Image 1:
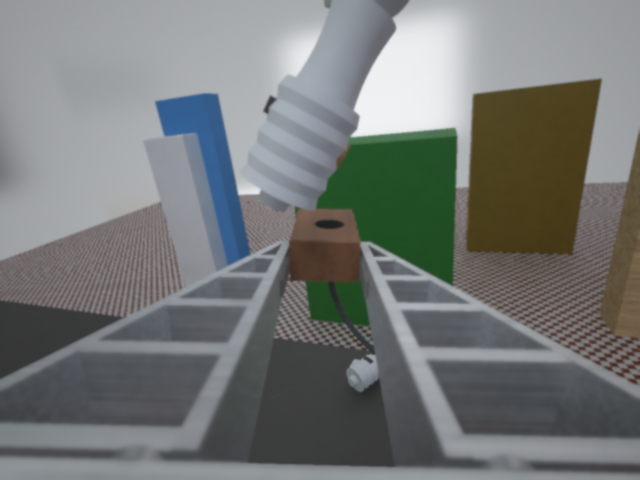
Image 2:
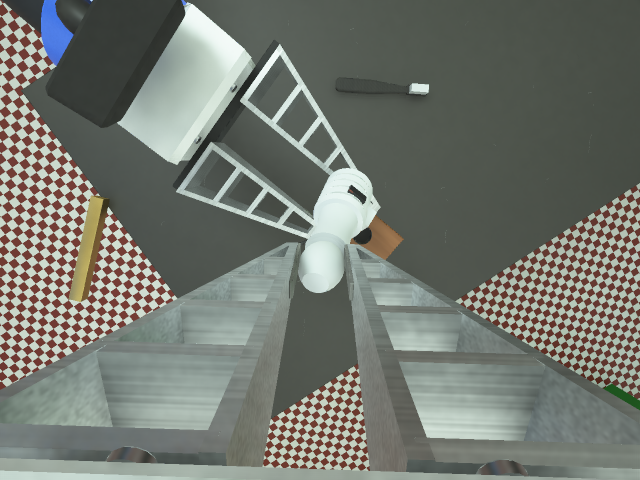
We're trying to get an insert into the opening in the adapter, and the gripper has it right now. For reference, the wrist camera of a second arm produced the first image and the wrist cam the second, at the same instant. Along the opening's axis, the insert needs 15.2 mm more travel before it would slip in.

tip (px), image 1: [271, 204]
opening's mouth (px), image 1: [329, 224]
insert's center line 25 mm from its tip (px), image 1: [307, 130]
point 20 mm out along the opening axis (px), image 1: [330, 174]
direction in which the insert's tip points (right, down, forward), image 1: [-0.47, 0.85, 0.26]
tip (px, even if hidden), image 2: [350, 185]
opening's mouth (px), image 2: [362, 235]
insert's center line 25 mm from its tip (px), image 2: [342, 209]
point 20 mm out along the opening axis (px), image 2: [366, 242]
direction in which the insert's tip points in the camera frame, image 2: [0.24, -0.59, 0.77]
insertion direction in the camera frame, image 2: [0.01, -0.23, 0.97]
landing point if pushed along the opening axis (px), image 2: [348, 183]
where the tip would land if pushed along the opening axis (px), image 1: [273, 249]

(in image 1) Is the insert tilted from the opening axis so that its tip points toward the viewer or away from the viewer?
toward

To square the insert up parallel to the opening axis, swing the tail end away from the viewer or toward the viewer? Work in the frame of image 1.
toward

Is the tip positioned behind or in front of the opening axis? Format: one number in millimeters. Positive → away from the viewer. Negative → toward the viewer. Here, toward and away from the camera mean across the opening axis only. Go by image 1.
-25.6

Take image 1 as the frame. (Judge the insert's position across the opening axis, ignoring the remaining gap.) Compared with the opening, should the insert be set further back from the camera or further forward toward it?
Further back

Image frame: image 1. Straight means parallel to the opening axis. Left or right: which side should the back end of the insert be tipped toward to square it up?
Left
